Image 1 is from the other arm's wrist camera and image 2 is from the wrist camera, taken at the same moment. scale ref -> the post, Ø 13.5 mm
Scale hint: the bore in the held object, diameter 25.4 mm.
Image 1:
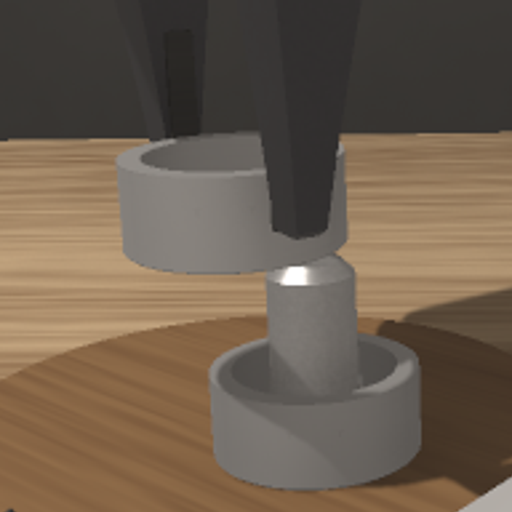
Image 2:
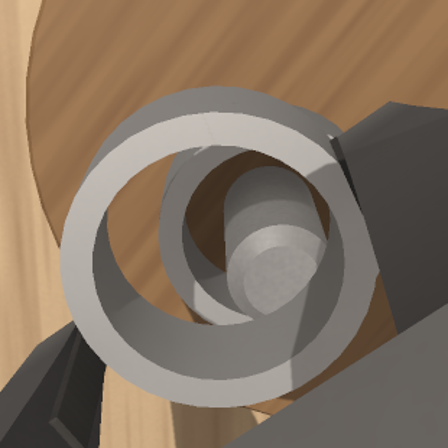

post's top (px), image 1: [309, 259]
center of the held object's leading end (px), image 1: [236, 243]
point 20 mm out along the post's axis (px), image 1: [303, 127]
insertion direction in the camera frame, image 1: [0.03, 0.97, 0.23]
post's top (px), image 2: [282, 282]
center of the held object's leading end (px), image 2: [218, 223]
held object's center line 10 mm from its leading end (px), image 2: [218, 255]
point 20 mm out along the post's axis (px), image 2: [297, 359]
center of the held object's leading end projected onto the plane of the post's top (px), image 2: [218, 210]
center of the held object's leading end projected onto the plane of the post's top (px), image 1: [238, 274]
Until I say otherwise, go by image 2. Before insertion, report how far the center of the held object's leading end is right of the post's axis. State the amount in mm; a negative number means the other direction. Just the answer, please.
-6.7
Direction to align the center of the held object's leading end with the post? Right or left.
right
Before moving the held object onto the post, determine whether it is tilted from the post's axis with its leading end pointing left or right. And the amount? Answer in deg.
1 degree right
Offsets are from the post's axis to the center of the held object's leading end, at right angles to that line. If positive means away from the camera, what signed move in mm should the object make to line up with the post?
+10.2 mm
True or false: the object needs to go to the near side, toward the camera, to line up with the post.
False
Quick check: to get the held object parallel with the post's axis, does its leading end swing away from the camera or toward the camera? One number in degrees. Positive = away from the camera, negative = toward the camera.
0
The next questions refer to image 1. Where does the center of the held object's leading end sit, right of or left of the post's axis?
left
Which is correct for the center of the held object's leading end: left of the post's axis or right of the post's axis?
left
